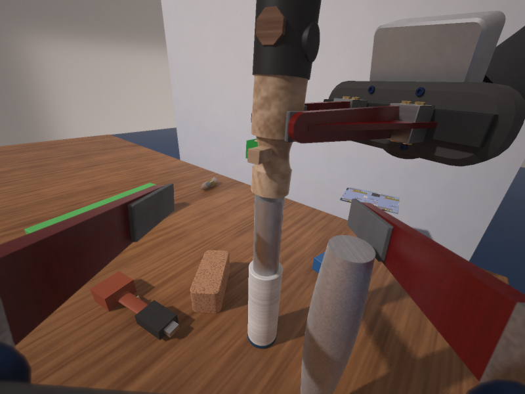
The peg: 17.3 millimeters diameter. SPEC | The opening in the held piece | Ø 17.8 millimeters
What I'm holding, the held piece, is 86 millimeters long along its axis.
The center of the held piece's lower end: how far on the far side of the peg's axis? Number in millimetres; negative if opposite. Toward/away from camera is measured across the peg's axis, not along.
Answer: -0.1

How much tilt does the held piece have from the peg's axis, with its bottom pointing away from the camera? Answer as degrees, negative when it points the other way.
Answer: -2

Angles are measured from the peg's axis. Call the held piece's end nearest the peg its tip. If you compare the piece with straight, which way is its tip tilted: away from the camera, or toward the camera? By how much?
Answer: Toward the camera, 2 degrees

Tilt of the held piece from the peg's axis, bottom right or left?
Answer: Left

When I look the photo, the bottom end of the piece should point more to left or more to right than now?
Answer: right

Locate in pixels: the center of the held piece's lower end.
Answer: [269, 190]

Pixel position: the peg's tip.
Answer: [269, 195]

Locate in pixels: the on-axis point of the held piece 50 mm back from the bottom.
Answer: [279, 94]

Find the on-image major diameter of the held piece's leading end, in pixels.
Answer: 38 px

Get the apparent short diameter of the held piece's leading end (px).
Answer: 14 px

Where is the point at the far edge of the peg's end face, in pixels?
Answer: [270, 190]

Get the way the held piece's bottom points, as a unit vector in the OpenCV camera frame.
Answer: [-0.08, 0.90, 0.42]

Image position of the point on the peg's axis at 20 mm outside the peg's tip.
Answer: [271, 162]

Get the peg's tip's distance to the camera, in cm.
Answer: 13.6 cm

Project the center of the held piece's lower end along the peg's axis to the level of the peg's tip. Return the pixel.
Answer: [269, 196]
